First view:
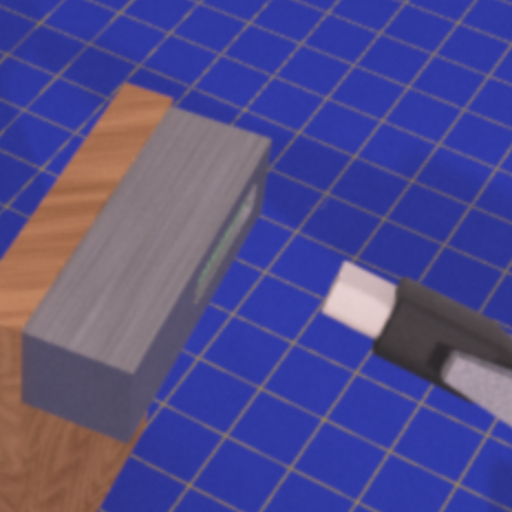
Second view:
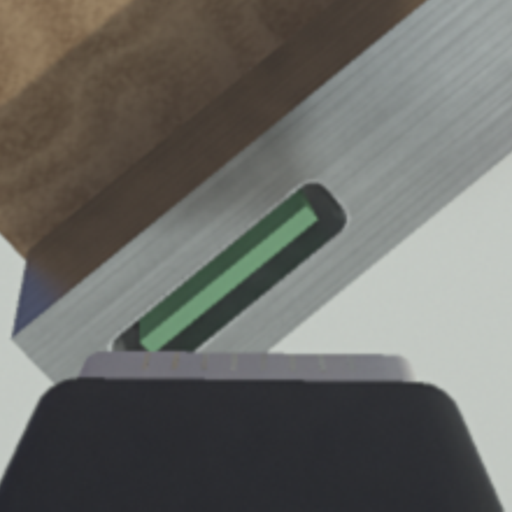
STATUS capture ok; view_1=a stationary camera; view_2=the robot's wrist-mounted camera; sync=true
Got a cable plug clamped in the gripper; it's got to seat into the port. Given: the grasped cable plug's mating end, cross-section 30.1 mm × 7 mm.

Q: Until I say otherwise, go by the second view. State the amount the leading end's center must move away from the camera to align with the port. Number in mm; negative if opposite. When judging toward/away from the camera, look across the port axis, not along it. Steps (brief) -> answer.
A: The second view: leading end at [248, 390], port at [229, 283]
The first view: leading end at [333, 285], port at [226, 243]
Let g be the gap along the axis, d the offset away from the second view's camera, and s the offset to the right in the second view
s ≈ -0.6 mm
In the second view it looks 9.3 mm out along the axis: 0.47 g + 0.89 d = 9.3
In the first view it looks 21.9 mm out along the axis: 0.98 g - 0.07 d - 0.19 s = 21.9
Solving: g = 22.1 mm, d = -1.2 mm
So: 1.2
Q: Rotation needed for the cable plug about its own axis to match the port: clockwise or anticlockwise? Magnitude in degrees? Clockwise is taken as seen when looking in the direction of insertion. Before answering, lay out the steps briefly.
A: Across its leading end, its midline runs from [81, 388] to [414, 392]
Matched to the port, that would run from [118, 495] to [377, 285]
So it's rolled about 40° clockwise
So: Anticlockwise, 40 degrees
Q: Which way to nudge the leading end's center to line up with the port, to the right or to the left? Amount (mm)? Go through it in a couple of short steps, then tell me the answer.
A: Leading end at [248, 390], port at [229, 283]
Gap along the axis ≈ 22.2 mm
Pushed straight in, it lands at [222, 275]
Its miss has a component of 5.0 px to the left
Scale that way ≈ 8.99 px/mm
Offset = 5.0 / 8.99 = 0.6 mm
So: Right, 0.6 mm
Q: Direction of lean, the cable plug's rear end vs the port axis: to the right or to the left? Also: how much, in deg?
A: Left, 6 degrees
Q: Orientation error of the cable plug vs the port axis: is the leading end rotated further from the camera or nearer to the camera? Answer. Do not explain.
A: Further
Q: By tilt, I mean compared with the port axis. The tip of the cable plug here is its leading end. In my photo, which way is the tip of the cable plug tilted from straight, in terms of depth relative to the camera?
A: Away from the camera
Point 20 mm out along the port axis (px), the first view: [323, 277]
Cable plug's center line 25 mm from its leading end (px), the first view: [452, 345]
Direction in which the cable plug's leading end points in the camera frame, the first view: [-0.88, -0.45, 0.14]
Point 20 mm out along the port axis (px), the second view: [253, 386]
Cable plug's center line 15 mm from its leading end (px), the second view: [247, 477]
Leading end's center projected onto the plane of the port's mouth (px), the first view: [225, 247]
